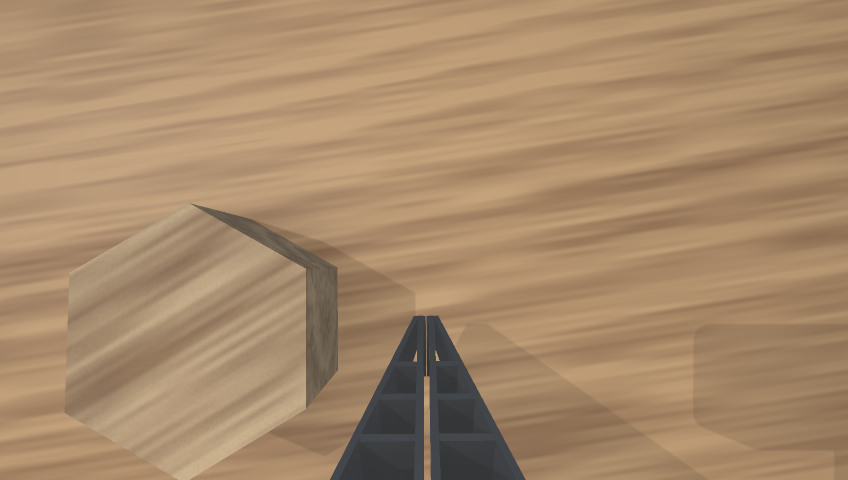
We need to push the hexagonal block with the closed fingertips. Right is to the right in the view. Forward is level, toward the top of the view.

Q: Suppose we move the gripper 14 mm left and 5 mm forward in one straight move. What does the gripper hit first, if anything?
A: Nothing

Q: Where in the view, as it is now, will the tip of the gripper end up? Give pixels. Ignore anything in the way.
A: (383, 312)

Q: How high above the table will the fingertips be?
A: 24 mm
